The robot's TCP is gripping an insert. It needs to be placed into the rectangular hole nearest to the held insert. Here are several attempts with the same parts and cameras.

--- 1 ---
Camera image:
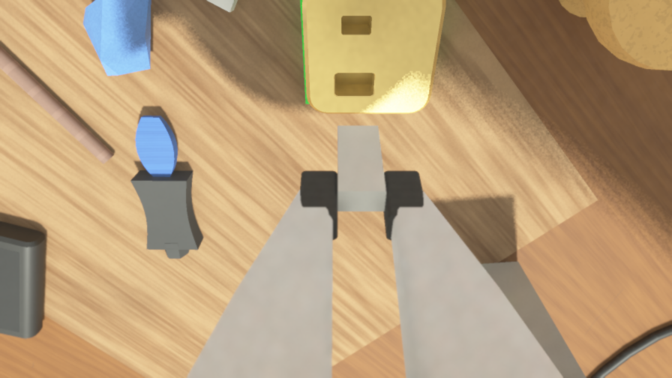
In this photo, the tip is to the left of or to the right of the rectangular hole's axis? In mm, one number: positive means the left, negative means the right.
0.0
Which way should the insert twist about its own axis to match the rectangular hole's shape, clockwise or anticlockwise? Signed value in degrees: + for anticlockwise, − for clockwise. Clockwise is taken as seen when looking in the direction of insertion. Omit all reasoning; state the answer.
0
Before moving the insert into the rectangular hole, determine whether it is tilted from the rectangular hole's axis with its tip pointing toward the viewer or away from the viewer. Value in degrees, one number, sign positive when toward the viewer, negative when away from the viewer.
0
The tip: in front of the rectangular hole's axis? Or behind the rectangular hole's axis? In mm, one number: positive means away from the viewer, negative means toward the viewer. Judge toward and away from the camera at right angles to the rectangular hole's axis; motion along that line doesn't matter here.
0.0
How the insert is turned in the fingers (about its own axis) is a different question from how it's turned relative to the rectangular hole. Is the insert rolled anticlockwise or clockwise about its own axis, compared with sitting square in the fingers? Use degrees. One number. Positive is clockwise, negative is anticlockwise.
0
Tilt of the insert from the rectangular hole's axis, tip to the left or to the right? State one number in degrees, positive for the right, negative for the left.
0
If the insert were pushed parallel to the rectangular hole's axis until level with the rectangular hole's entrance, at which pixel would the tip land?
(354, 85)

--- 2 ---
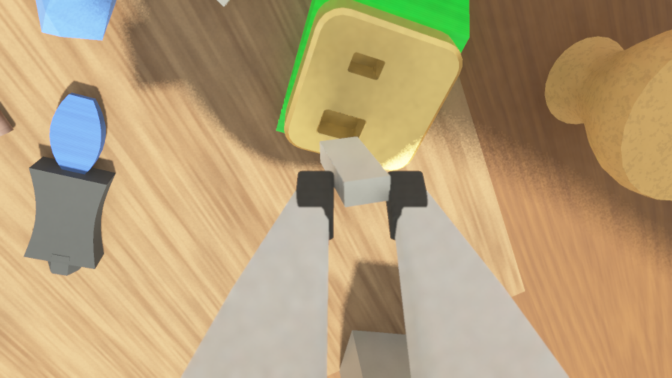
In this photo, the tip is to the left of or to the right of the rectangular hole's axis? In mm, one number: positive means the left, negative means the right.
1.4
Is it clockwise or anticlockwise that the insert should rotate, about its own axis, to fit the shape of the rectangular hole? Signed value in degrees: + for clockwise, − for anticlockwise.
19
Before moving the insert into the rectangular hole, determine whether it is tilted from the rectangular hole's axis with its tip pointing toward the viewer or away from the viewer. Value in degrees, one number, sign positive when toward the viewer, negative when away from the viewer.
-11
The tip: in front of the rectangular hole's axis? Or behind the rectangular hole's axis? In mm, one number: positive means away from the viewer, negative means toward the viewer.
3.3
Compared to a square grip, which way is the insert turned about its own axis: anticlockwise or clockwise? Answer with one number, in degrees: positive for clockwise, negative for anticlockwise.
-2
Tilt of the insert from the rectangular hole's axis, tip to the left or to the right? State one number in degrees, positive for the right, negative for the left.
-12
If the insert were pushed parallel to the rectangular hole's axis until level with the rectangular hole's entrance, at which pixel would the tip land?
(337, 136)

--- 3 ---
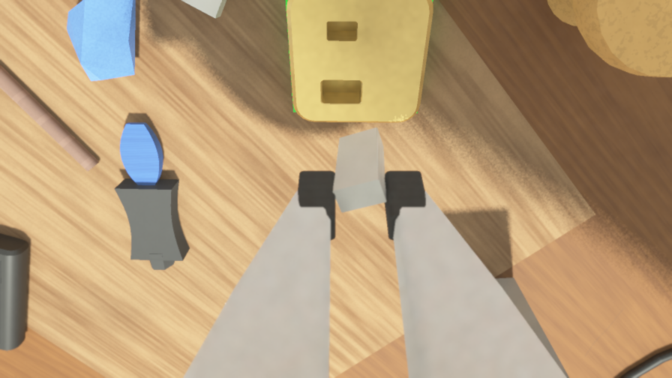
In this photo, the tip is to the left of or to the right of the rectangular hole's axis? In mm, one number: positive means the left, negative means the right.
-6.1
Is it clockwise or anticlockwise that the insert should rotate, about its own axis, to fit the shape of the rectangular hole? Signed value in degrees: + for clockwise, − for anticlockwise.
20
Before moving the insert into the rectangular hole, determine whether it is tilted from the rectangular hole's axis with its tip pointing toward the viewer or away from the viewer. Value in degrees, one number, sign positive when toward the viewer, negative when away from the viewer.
-6
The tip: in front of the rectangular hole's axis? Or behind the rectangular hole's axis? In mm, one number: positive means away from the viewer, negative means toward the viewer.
3.6
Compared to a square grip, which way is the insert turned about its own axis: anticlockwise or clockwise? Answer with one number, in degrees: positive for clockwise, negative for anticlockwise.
-19
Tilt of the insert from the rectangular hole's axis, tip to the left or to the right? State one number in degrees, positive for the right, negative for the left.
2
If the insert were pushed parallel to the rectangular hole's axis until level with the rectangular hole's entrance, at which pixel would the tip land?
(359, 101)

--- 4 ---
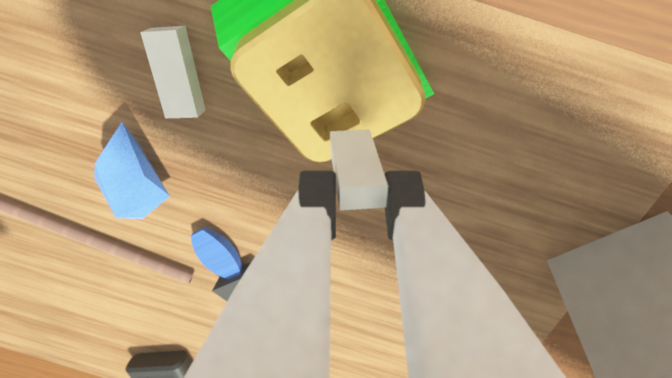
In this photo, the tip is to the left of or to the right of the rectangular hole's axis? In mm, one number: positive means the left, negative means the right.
-4.2
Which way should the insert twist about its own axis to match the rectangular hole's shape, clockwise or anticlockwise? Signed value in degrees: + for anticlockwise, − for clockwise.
33
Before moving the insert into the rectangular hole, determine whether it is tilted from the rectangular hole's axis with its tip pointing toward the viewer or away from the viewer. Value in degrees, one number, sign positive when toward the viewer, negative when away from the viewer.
-6
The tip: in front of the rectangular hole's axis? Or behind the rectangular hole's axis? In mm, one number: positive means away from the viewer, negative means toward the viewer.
2.1
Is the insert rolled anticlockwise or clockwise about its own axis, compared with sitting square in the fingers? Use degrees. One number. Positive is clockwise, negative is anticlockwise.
0
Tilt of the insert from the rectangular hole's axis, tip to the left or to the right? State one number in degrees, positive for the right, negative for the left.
-6
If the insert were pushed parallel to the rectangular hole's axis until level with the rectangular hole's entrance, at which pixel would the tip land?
(349, 128)

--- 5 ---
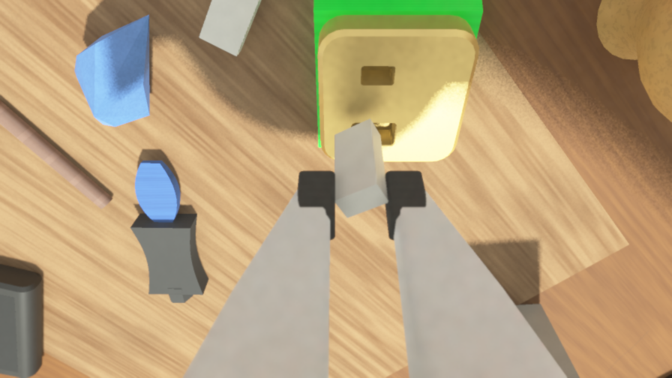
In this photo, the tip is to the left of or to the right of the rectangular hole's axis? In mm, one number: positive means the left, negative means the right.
4.8
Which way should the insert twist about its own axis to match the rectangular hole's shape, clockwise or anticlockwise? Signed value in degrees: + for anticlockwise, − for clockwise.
-29
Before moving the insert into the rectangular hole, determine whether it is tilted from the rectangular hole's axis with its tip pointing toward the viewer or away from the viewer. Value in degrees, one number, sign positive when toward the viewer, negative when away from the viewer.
-2
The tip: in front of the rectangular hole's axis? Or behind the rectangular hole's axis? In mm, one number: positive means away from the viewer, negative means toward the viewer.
-5.4
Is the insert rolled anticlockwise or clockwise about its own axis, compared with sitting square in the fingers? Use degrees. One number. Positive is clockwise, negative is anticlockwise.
-29
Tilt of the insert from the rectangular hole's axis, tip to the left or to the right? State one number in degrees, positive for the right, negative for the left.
-1
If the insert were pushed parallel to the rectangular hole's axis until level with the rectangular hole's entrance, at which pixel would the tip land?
(356, 122)

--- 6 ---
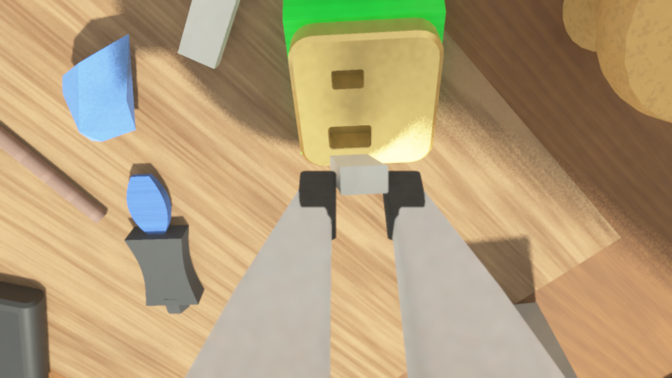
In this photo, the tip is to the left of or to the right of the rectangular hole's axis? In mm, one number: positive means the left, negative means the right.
0.6
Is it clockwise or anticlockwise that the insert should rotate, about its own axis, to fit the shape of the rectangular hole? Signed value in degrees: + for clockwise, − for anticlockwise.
-3
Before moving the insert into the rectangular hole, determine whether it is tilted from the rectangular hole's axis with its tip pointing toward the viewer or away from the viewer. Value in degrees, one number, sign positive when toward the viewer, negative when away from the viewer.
-33
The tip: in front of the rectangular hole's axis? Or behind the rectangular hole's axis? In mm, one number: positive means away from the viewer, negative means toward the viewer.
2.6
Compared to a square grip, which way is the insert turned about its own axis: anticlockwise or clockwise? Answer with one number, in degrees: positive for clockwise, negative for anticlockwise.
-2
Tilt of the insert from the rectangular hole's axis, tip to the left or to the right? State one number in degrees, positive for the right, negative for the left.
-7
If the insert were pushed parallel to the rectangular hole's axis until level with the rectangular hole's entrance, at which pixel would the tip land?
(348, 144)
